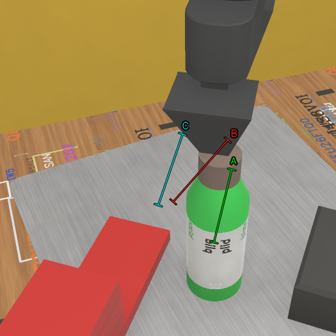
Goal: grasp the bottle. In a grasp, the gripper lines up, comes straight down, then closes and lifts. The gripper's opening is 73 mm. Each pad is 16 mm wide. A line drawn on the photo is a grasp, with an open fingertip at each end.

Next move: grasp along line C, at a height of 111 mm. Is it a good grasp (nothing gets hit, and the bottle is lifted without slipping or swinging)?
No.
